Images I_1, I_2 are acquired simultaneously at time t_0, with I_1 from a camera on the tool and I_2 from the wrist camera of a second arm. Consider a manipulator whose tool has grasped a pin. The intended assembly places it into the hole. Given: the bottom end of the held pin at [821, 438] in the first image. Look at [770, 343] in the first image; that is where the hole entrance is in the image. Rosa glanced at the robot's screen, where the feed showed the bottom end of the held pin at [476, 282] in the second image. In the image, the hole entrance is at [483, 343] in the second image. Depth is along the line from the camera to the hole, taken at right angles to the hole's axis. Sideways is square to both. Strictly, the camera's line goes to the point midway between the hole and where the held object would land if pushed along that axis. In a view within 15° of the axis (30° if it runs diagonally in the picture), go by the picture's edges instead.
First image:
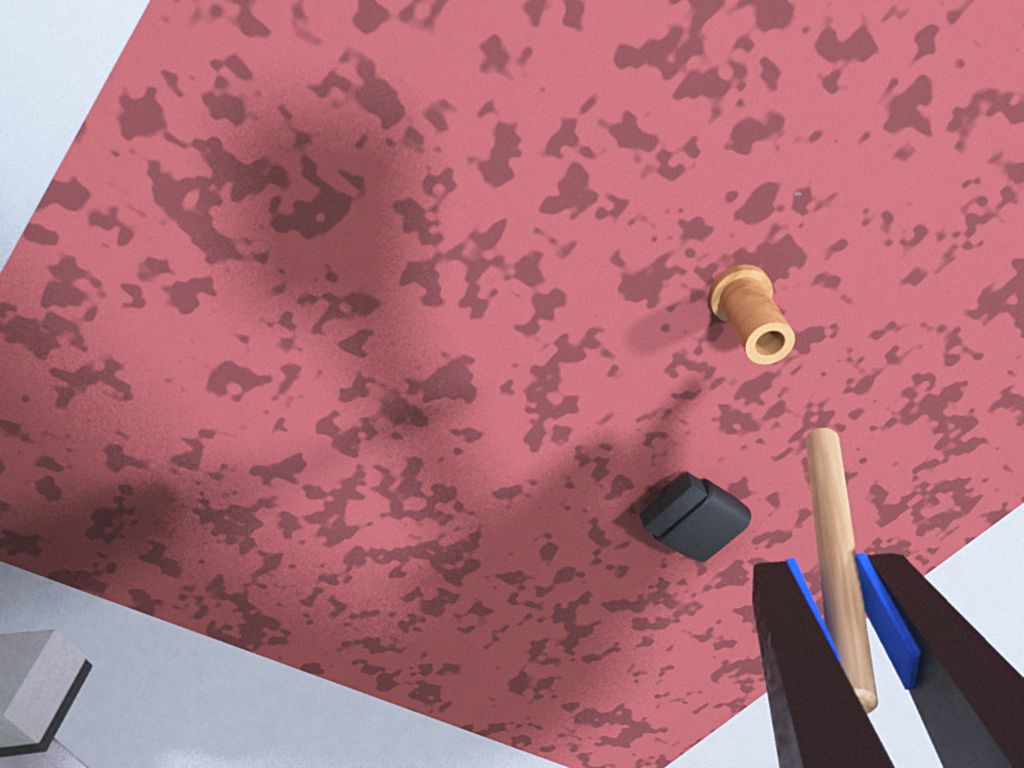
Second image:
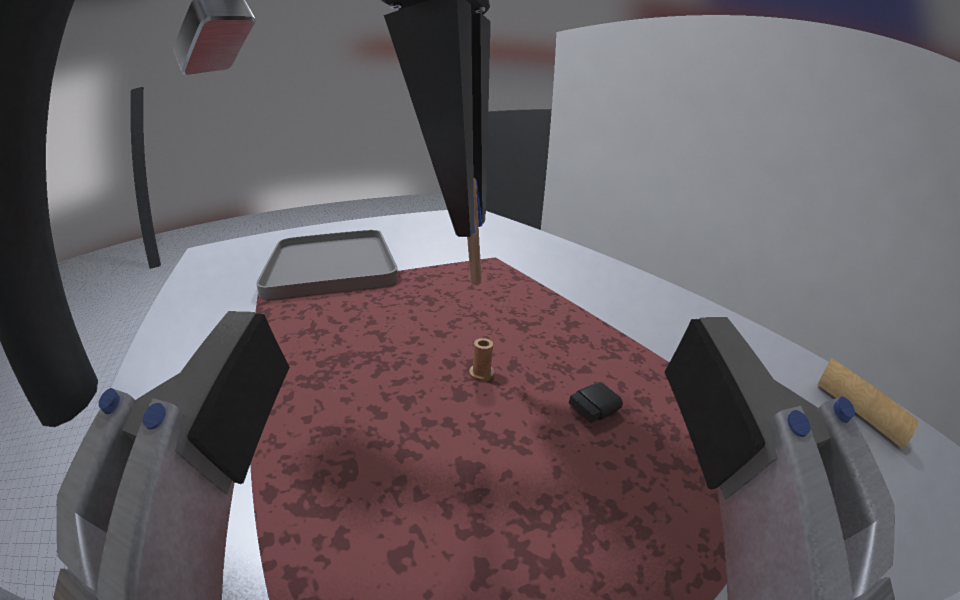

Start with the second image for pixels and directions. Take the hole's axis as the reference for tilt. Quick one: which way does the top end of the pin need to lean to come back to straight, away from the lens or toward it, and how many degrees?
Away from the lens, 16°
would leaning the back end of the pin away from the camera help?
yes
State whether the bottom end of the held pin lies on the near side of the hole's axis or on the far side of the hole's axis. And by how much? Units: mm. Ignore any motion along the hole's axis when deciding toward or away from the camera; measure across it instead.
near side, 2 mm
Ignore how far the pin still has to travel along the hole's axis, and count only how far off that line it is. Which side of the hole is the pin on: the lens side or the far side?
the lens side
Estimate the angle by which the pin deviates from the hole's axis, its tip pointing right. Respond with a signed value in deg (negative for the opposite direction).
5
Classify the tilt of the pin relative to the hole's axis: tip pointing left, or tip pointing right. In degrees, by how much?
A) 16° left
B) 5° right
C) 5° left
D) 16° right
B
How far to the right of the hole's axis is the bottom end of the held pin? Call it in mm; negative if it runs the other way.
-6
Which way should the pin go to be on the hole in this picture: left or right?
right
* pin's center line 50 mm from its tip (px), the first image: [848, 649]
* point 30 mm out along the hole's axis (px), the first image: [818, 424]
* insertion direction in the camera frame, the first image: [-0.11, -0.58, 0.80]
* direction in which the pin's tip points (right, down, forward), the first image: [0.18, -0.58, 0.79]
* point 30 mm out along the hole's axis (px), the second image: [486, 298]
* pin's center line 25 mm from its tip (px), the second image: [473, 243]
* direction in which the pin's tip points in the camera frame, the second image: [0.05, 0.75, 0.66]
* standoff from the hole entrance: 40 mm
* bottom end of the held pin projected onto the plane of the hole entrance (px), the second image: [472, 344]
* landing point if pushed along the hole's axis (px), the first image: [755, 325]
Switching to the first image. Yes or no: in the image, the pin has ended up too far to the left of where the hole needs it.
Yes
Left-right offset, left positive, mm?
1 mm
